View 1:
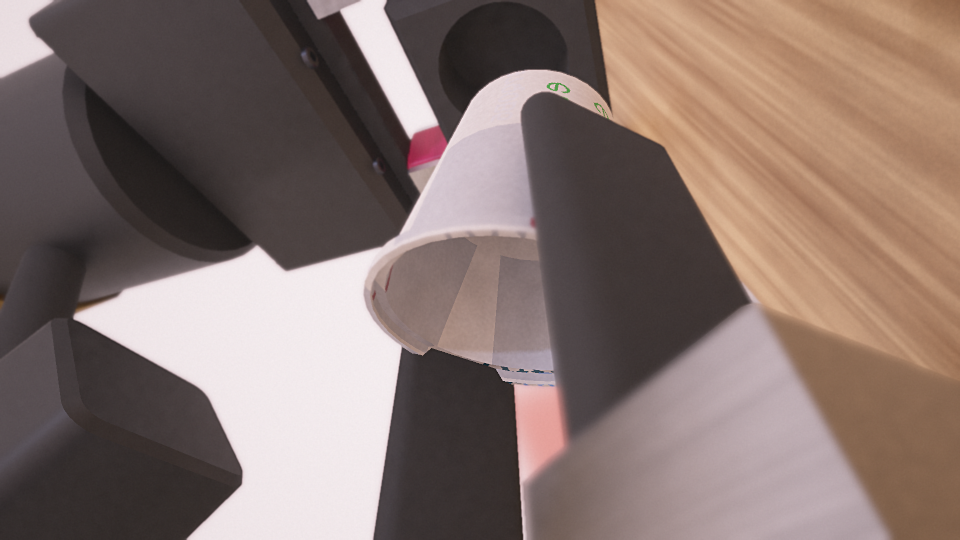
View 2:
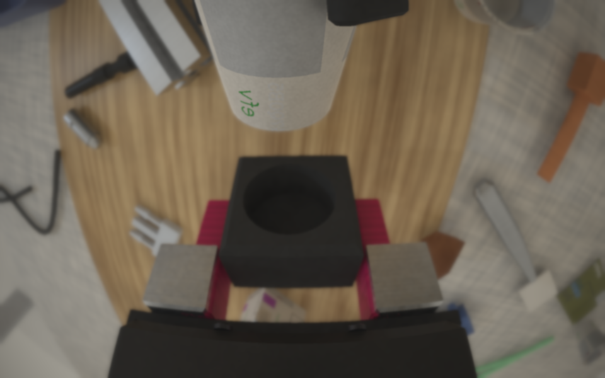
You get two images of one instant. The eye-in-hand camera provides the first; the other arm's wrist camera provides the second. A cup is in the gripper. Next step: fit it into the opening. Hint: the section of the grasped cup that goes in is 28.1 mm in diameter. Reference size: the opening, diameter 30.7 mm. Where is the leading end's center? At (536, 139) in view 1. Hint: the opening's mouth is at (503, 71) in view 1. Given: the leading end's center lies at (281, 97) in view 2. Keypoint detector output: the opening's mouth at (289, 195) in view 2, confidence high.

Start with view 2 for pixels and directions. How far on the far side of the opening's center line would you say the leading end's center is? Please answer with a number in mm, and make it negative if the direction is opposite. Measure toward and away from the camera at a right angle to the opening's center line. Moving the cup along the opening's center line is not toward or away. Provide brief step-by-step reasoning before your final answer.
View 2: leading end at (281, 97), opening at (289, 195)
View 1: leading end at (536, 139), opening at (503, 71)
Let g be the gap along the axis, d the offset away from view 2's camera, and s the offset to the right in view 2
s ≈ -0.8 mm
In view 2 it looks 27.0 mm out along the axis: 0.67 g + 0.75 d = 27.0
In view 1 it looks 7.0 mm across the axis (right is positive): 0.91 d + 0.42 s = 7.0
Solving: g = 31.3 mm, d = 8.1 mm
Answer: 8.1
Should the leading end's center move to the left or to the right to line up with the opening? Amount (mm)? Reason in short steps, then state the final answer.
Leading end at (281, 97), opening at (289, 195)
Gap along the axis ≈ 31.6 mm
Pushed straight in, it lands at (285, 178)
Its miss has a component of 2.3 px to the left
Scale that way ≈ 2.98 px/mm
Offset = 2.3 / 2.98 = 0.8 mm
Answer: Right, 0.8 mm
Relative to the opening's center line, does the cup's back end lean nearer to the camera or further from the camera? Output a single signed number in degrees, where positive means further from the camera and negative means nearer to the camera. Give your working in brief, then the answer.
If it were straight, the cup would be seen about 61° from end-on
It's seen about 55° from end-on
Its back end leans 61 - 55 = 6° nearer to the camera, so its leading end points further from the camera
Answer: -6
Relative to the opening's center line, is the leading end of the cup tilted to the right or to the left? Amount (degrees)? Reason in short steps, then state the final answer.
Leading end at (281, 97)
20 mm back along its center line: (280, 31)
If it were straight, that would be at (277, 28)
The difference has a component of 2.6 px to the right
At about 4.2 px/mm, that's 2.6 / 4.2 = 0.6 mm
Its back end leans asin(0.6 / 20) = 2° that way, so its leading end points to the left
Answer: Left, 2 degrees
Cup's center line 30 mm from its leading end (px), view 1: (520, 270)
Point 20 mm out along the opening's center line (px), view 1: (500, 120)
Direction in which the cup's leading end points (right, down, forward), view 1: [0.15, -0.81, 0.56]
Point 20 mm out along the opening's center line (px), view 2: (286, 147)
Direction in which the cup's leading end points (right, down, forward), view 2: [-0.03, 0.60, 0.80]
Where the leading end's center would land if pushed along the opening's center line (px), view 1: (534, 55)
